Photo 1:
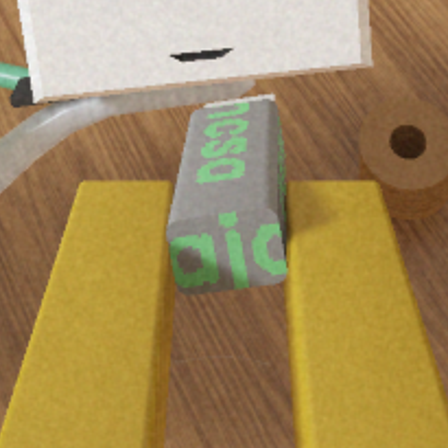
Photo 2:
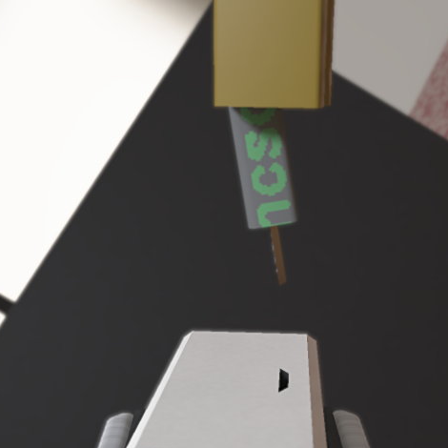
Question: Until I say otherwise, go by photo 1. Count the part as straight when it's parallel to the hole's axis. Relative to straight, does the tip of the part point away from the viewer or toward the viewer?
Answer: away
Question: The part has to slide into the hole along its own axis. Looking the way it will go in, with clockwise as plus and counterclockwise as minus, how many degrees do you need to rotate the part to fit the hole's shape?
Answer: +4°
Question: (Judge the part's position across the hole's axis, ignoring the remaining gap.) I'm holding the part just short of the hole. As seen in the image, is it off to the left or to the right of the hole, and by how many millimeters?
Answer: To the right, 3.9 mm
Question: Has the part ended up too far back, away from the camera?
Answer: No
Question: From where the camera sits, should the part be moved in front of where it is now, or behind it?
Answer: behind
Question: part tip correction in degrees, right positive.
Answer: -4
